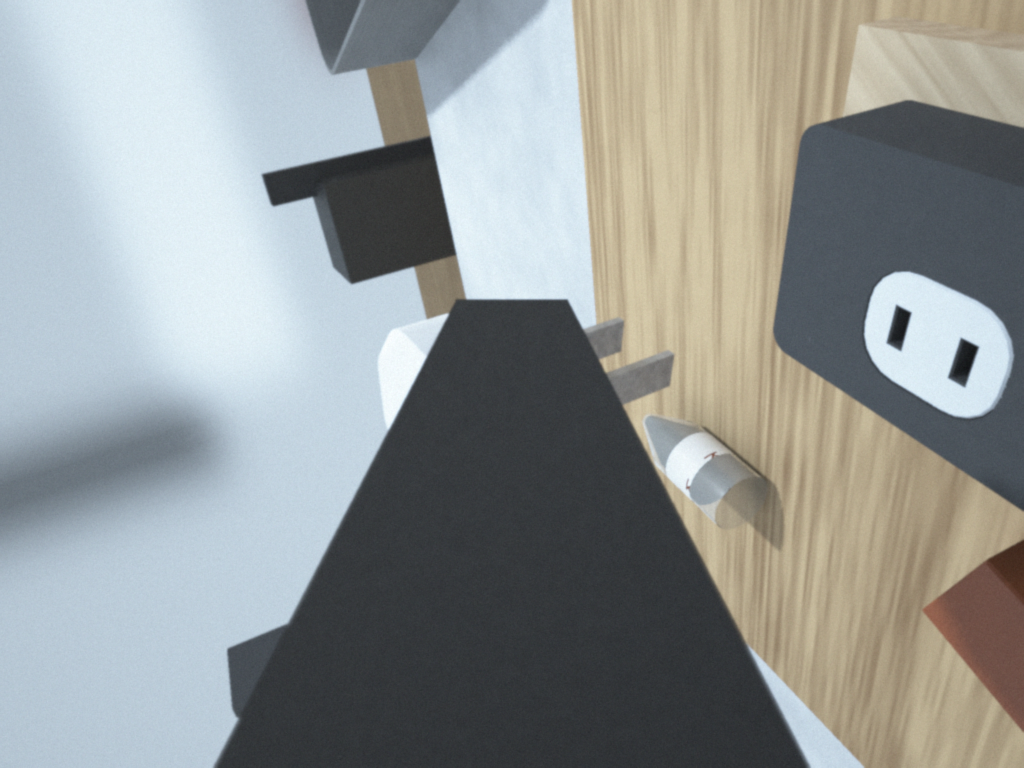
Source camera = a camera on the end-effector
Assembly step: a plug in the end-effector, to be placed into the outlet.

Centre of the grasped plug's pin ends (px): (645, 350)
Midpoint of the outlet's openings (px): (929, 344)
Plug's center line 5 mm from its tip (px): (622, 358)
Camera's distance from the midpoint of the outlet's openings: 14.2 cm
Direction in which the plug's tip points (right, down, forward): [0.85, -0.30, 0.44]
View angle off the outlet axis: 44°
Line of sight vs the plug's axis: 54°
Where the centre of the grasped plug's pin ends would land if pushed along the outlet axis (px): (841, 280)

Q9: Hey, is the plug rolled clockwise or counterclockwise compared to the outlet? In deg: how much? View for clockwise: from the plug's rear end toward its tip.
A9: Clockwise, 1°

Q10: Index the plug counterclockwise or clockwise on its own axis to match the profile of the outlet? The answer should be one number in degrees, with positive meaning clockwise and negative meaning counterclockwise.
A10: -1

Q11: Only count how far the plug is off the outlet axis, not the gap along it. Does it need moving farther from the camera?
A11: No.

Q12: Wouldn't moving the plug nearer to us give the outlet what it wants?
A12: Yes

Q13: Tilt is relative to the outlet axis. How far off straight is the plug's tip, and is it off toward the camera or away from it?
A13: 8°, away from the camera
